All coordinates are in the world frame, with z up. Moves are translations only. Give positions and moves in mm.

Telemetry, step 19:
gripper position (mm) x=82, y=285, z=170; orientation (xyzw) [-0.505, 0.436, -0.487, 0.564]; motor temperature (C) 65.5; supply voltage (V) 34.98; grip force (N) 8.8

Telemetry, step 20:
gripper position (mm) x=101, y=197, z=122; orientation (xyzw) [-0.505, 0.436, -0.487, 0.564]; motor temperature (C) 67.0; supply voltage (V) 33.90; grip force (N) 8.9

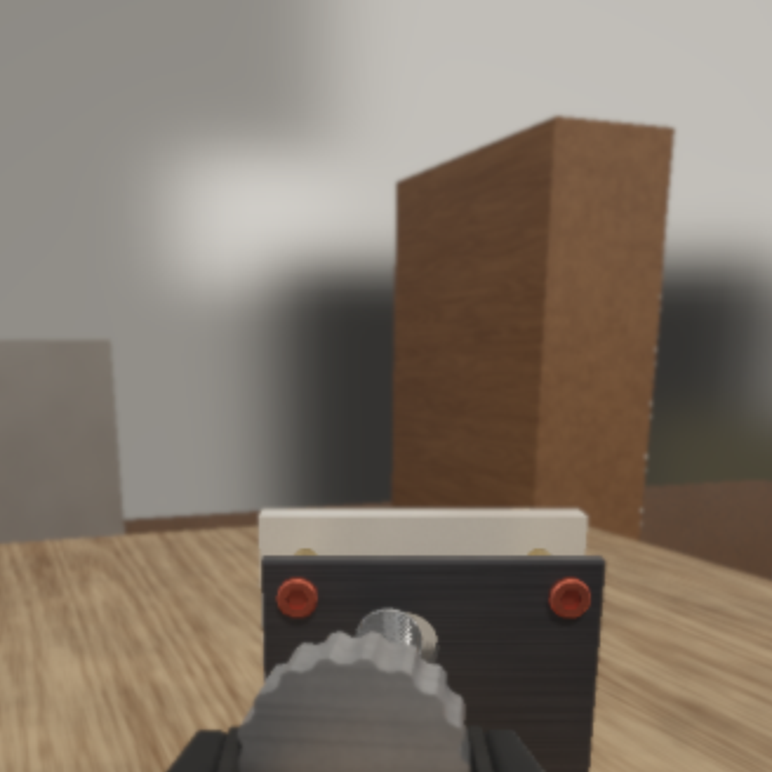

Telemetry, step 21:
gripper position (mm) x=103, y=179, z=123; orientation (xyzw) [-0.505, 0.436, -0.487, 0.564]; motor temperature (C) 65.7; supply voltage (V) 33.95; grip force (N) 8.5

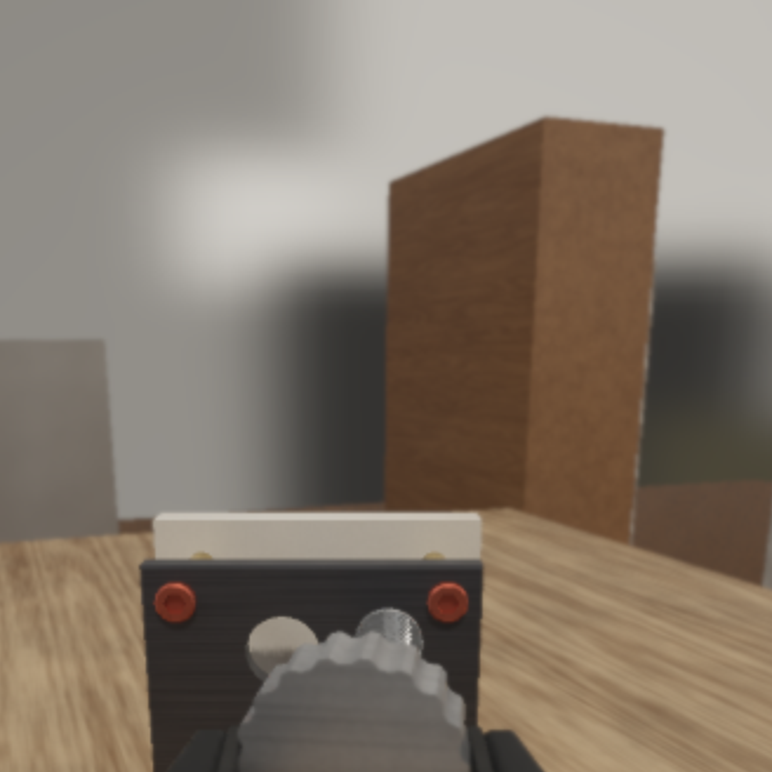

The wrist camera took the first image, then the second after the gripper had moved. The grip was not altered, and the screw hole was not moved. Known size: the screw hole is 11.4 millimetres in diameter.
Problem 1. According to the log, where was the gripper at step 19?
x=82, y=285, z=170
